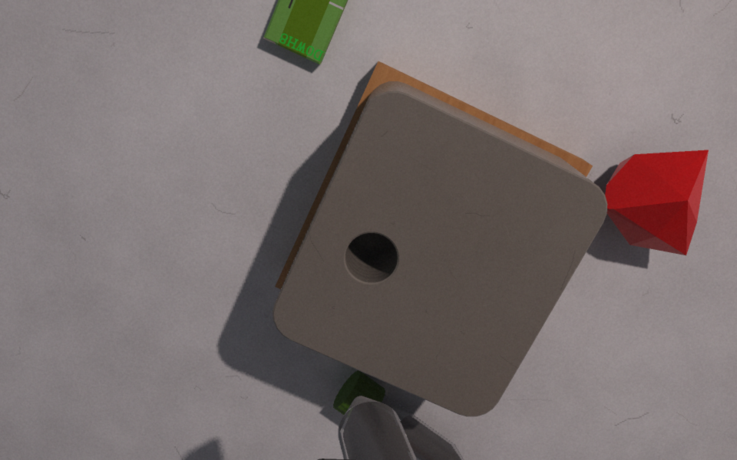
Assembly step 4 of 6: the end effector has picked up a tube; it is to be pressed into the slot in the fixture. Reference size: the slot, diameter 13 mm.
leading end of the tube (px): (360, 402)
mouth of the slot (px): (371, 258)
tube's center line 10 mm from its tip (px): (369, 429)
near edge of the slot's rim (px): (373, 233)
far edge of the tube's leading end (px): (359, 409)
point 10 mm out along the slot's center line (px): (370, 271)
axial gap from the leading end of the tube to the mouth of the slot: 44.5 mm
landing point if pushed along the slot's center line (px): (368, 314)
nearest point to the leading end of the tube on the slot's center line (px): (364, 331)
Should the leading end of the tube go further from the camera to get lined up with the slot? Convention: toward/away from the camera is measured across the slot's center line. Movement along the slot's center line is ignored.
no
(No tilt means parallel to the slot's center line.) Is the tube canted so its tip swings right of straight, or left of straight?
Left
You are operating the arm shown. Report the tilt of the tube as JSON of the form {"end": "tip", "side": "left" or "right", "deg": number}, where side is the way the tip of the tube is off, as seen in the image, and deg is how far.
{"end": "tip", "side": "left", "deg": 12}
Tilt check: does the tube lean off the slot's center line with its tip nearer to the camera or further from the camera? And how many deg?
2 degrees further
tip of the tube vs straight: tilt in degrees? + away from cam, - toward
+2°
